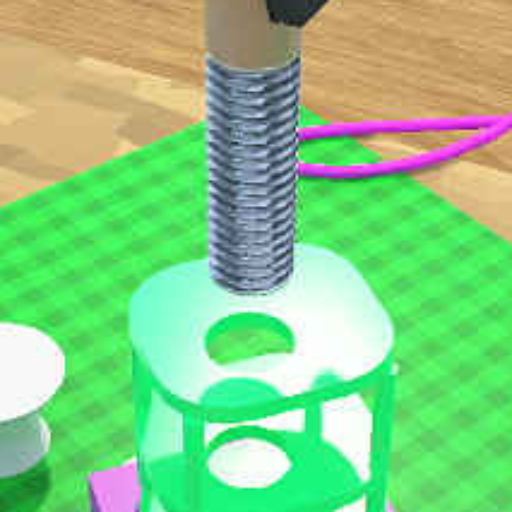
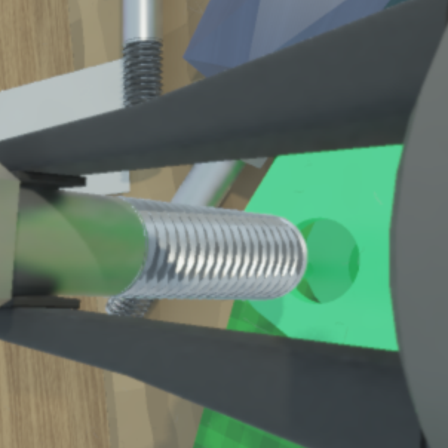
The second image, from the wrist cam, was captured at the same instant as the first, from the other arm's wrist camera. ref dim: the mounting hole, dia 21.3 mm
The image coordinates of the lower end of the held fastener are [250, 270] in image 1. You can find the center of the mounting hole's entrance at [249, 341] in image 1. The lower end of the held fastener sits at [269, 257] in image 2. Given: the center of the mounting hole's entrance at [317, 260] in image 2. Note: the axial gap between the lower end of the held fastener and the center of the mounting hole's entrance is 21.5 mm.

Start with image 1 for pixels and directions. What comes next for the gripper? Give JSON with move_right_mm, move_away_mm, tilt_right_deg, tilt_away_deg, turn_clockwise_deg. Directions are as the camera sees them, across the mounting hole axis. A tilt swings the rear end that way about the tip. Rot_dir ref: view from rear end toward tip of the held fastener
{"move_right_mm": -0.1, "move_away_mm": 0.1, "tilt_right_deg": 0, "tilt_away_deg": 0, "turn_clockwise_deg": 0}
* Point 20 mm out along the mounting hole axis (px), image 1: [250, 275]
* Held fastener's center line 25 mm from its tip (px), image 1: [251, 179]
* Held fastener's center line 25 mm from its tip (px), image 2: [206, 253]
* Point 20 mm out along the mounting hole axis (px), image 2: [273, 257]
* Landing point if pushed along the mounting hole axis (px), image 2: [316, 261]
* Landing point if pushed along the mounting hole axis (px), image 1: [250, 342]
